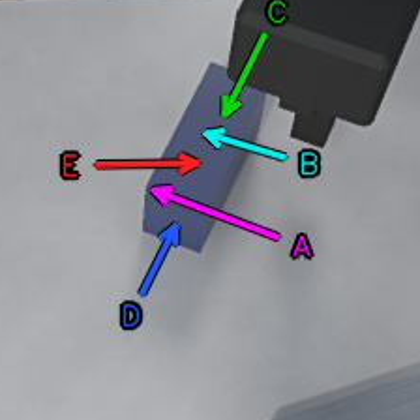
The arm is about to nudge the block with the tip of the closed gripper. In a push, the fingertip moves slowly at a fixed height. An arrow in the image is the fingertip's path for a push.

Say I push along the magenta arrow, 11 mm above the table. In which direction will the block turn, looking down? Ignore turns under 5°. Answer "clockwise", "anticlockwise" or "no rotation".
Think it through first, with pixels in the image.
The push goes from (277, 237) to (153, 190).
In the image, it goes mostly left.
The center of mass is at (205, 156). Projected to the push's height, it's at (204, 166).
The push's line passes below the center of mass.
Pushing left, below the center of mass, turns it clockwise.
Answer: clockwise
